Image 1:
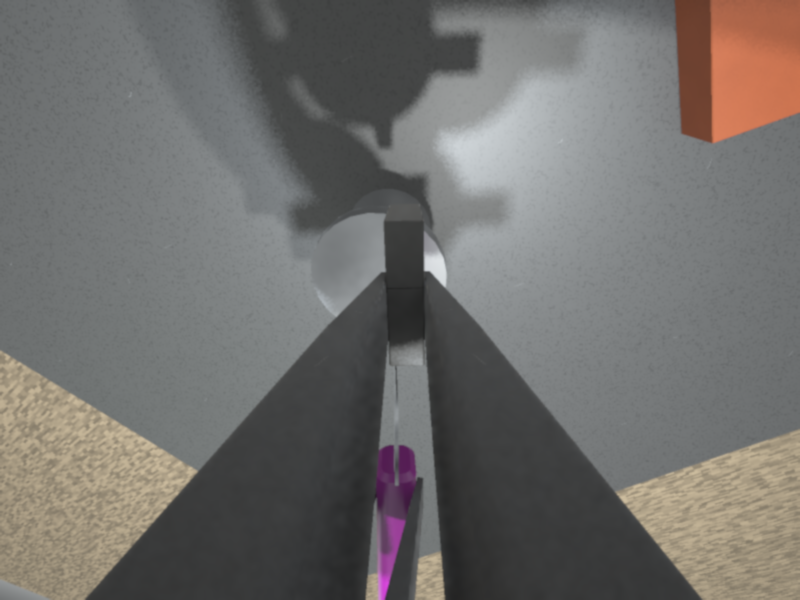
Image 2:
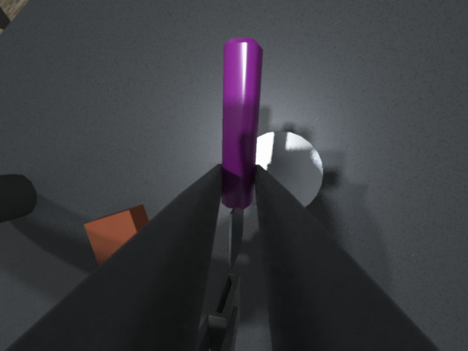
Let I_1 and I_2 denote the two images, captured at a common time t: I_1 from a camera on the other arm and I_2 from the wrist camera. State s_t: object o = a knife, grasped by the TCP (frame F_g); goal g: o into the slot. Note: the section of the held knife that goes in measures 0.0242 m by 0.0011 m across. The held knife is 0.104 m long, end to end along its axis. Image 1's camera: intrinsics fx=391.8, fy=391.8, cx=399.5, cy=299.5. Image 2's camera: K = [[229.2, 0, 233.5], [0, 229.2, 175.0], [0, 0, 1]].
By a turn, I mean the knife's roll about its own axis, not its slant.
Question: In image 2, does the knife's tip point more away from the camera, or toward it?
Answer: Away

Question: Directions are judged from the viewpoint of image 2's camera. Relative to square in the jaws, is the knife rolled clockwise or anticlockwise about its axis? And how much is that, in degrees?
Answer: 14° clockwise
